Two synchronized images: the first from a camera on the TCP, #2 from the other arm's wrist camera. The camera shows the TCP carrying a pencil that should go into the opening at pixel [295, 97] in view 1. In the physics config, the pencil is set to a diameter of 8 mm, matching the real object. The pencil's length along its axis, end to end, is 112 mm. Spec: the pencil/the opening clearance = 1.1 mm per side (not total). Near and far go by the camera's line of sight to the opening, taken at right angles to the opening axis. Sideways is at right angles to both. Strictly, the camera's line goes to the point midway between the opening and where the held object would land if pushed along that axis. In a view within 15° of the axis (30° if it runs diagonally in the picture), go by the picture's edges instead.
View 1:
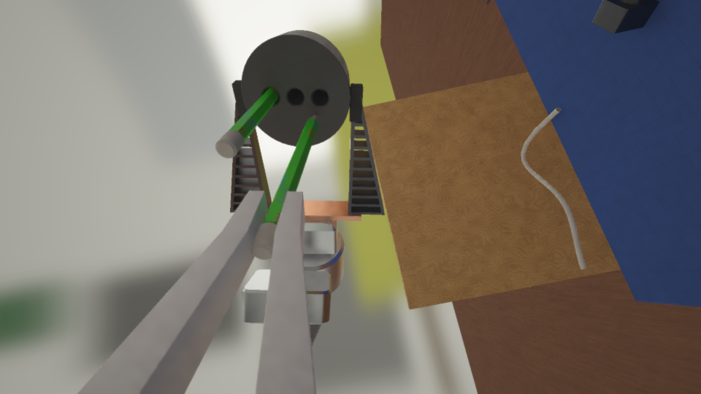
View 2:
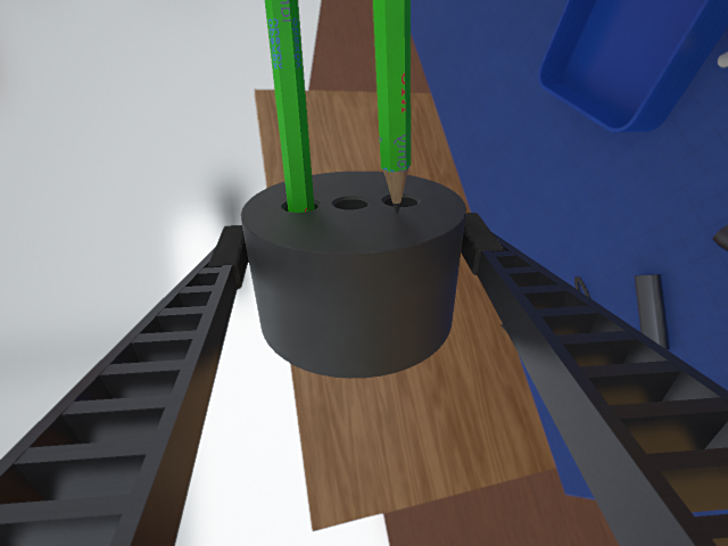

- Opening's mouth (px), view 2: (351,202)
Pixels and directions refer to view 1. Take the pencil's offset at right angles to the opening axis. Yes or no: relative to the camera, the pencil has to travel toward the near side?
Yes
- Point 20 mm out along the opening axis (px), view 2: (349,133)
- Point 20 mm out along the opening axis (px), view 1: (290,107)
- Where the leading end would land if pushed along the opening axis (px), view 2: (396,213)
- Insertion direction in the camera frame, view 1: [-0.01, -0.57, 0.82]
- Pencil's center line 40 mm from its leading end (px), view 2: (393,51)
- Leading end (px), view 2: (397,212)
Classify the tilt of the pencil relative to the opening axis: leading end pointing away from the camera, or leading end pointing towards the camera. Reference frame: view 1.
Towards
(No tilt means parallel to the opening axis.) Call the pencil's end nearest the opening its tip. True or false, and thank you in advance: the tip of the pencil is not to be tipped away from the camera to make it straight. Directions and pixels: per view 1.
False
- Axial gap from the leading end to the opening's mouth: 0.2 mm
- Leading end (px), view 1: (316,114)
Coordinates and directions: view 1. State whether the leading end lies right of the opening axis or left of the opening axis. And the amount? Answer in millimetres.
Right, 15.4 mm
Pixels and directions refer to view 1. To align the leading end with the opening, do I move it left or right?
Left
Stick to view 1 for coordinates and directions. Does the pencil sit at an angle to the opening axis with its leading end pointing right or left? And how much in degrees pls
Right, 2°
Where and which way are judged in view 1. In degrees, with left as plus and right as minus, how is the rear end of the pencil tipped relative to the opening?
+2°
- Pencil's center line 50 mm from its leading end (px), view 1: (300,154)
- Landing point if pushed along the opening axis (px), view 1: (316,114)
